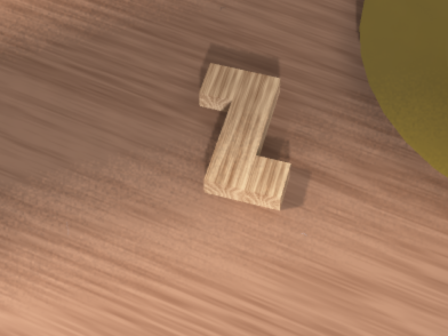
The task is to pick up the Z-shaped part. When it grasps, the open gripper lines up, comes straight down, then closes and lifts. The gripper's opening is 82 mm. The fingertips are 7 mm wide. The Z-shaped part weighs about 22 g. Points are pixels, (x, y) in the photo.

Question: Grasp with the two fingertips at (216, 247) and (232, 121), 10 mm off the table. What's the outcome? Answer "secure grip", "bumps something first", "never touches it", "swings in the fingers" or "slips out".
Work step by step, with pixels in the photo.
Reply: Way in: a finger hits the Z-shaped part at (238, 118).
Answer: bumps something first
